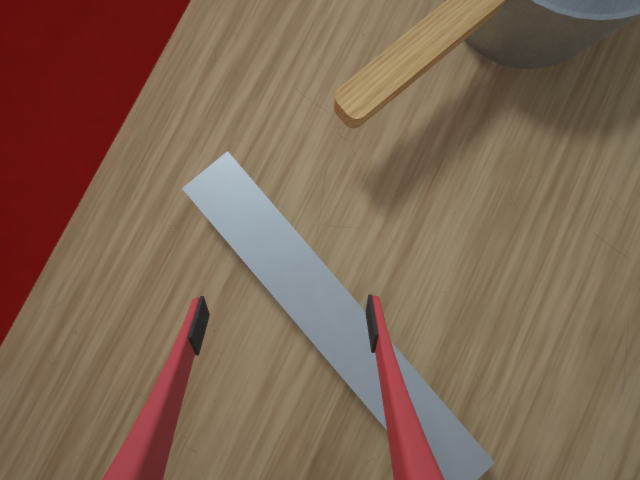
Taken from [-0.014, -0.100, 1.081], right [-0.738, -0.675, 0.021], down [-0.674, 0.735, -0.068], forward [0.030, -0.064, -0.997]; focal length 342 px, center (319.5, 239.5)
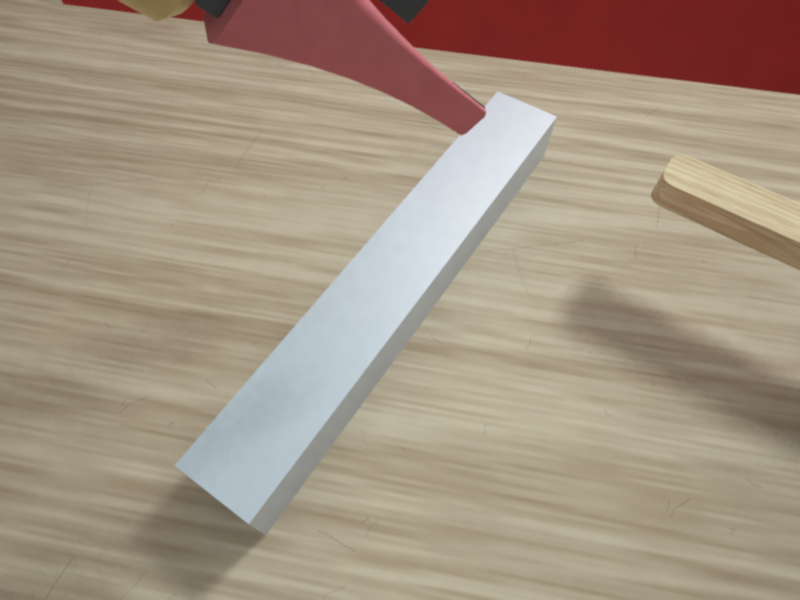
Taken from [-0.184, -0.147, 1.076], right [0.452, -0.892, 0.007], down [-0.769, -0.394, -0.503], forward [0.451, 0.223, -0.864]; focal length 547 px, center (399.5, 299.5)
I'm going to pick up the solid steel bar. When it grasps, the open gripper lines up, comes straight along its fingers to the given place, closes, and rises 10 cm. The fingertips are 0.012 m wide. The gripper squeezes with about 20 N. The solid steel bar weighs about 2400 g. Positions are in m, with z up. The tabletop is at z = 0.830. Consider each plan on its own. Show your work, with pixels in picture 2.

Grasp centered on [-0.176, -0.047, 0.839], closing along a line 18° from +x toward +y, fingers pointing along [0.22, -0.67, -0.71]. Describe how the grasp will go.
Open fingertips: [168, 553] and [218, 404]
Their height above the table: 0.009 m
Way in: clear.
The fingers overlap it by 0.005 m from their tips.
They meet a corner or a slope.
That's too steep for friction to hold.
Answer: It slips out as the fingers close.

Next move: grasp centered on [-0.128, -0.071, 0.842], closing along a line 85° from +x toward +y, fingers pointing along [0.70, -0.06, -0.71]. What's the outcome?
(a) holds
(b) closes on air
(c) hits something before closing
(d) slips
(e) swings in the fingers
Open fingertips: [248, 366] and [360, 437]
Their height above the table: 0.012 m
Way in: clear.
The fingers overlap it by 0.033 m from their tips.
Width at the pads: 0.038 m
Once gripped, the pads press on it head-on.
Weight: about 2400 g
Center of mass: [401, 275]
That's more twist than the pads can resist.
Answer: e
